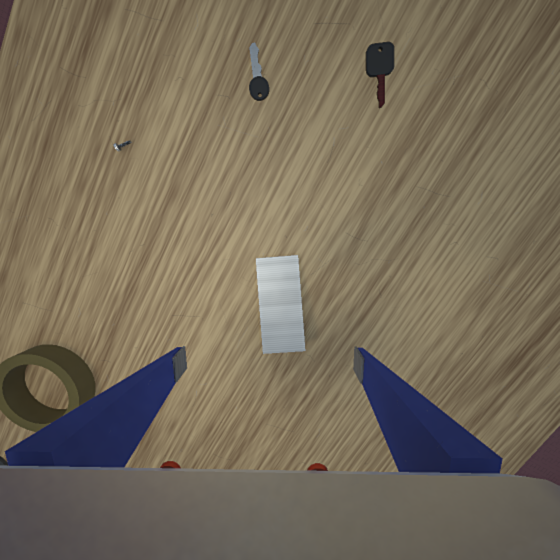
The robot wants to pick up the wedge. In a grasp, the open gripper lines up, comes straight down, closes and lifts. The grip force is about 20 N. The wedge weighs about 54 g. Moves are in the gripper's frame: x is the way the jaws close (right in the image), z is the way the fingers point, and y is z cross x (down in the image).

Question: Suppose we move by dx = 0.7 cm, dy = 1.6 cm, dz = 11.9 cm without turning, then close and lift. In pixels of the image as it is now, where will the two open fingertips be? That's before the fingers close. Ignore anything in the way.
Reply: [238, 315] and [328, 315]

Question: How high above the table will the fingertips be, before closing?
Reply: 1.2 cm

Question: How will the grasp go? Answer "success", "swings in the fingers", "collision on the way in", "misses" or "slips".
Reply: success
